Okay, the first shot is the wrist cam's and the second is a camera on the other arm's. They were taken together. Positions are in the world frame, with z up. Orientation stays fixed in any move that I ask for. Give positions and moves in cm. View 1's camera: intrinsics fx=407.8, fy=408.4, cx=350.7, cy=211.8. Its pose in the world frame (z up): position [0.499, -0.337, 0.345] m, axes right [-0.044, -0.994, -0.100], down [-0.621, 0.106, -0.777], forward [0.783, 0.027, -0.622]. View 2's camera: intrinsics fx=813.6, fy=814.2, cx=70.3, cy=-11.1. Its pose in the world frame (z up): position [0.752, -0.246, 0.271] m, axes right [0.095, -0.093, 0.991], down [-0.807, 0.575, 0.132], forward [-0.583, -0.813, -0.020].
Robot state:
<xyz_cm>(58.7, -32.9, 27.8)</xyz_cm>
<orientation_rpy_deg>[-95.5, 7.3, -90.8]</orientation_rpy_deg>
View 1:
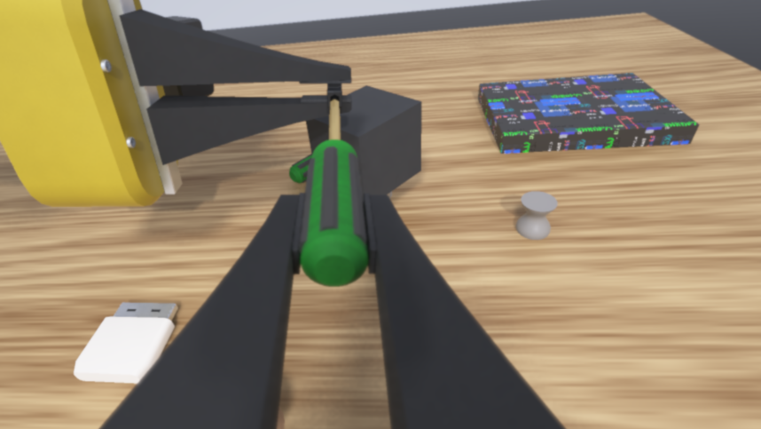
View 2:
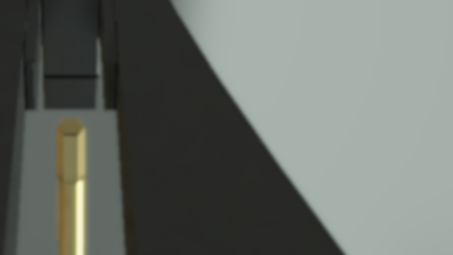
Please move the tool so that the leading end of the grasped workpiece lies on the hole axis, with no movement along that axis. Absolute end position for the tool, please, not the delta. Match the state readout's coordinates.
(58.7, -32.9, 27.8)
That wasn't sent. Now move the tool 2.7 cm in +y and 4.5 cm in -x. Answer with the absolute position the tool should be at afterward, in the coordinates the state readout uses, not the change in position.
(54.2, -30.2, 27.8)
